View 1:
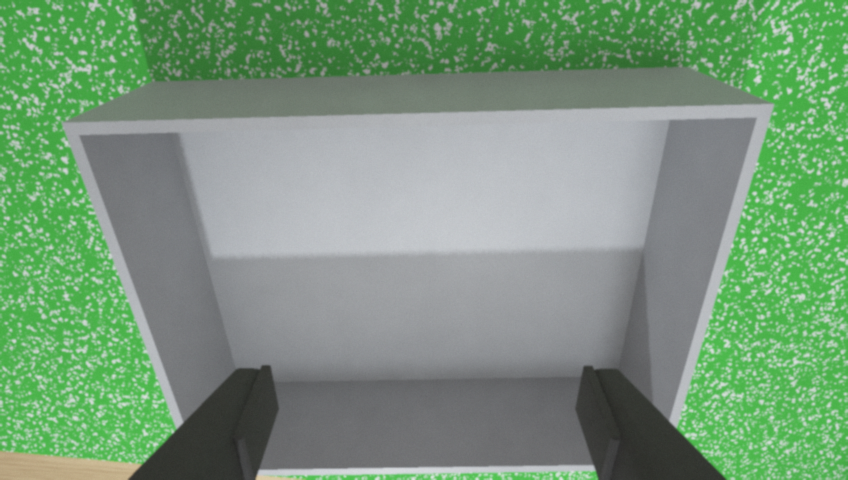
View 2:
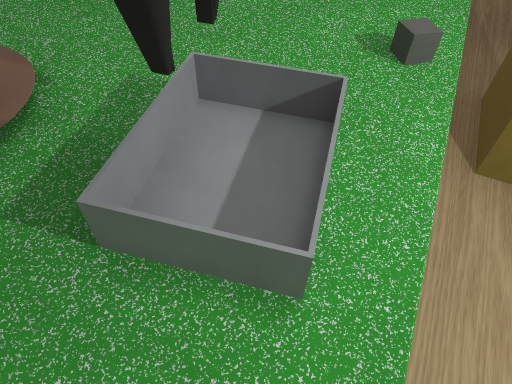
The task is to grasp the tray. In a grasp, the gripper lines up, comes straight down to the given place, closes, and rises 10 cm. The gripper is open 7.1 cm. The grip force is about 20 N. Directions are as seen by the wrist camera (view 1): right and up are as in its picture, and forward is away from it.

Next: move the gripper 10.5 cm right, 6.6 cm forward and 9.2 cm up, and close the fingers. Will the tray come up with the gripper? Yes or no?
No
